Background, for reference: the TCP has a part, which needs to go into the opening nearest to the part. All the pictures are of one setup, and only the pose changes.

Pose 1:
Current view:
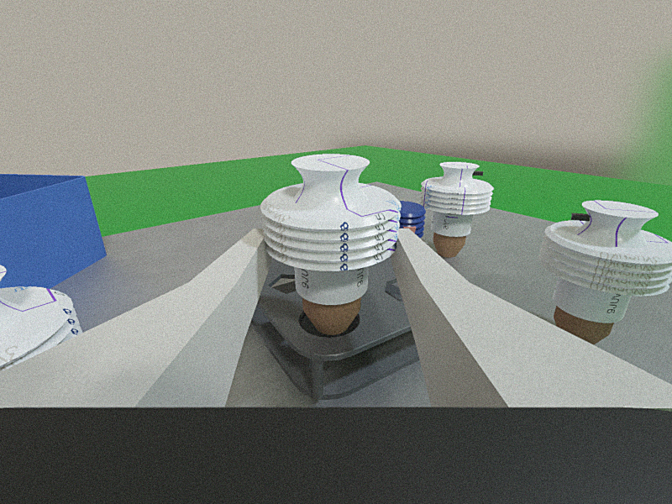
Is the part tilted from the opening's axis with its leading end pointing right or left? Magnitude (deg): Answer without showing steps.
0°

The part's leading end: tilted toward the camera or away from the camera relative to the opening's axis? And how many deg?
Away, 3°
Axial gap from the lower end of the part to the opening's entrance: 1.8 mm

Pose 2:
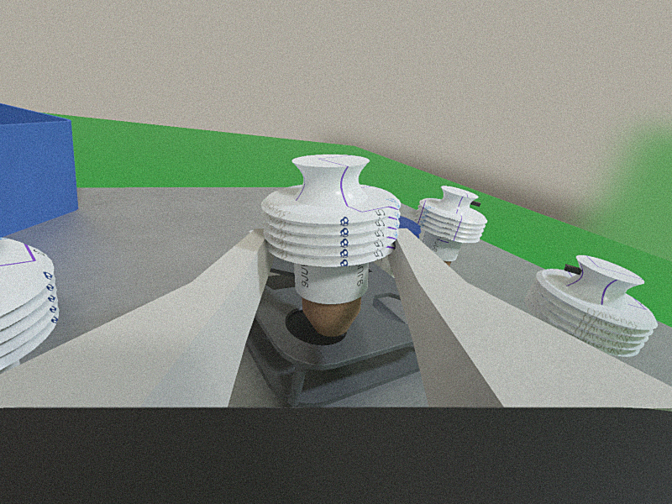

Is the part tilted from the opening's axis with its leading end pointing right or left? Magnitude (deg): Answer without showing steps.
Right, 12°
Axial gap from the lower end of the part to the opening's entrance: 3.5 mm

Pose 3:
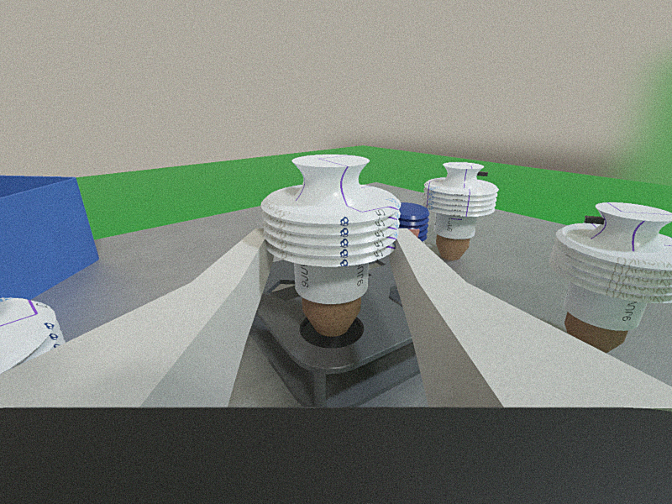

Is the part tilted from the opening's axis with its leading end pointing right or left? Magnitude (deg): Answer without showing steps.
0°

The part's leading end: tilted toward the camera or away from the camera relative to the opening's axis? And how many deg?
0°
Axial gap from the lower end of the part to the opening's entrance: 0.8 mm

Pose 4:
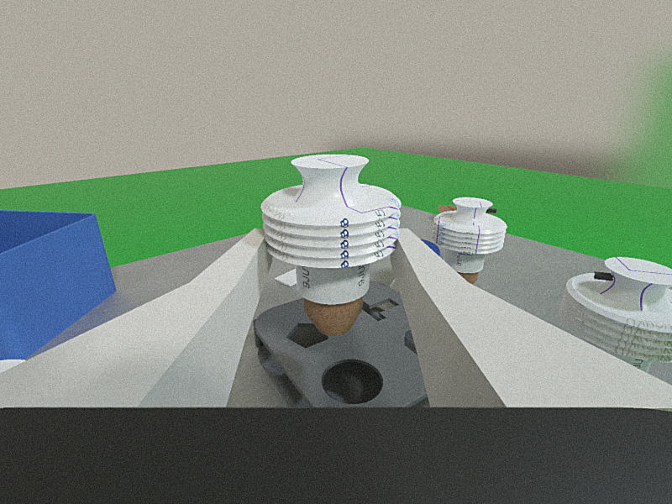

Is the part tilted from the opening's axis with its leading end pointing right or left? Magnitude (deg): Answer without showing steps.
Right, 1°

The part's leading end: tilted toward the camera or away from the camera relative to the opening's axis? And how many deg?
Away, 1°
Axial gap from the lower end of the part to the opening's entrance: 29.8 mm

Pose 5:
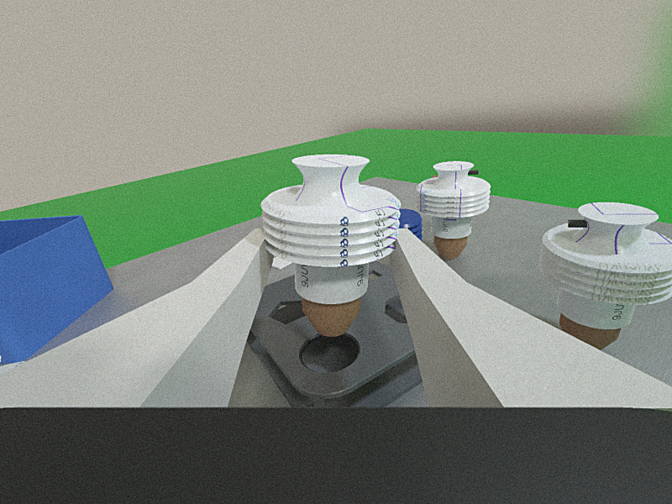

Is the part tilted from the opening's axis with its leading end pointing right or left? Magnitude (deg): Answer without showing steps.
Left, 6°

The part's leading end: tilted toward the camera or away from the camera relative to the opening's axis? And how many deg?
Toward, 2°
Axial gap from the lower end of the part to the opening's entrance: 16.9 mm
